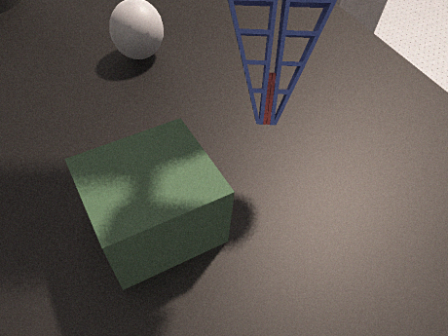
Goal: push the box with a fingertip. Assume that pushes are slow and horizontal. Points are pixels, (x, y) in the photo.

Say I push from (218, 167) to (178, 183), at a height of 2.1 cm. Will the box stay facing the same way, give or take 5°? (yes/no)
no
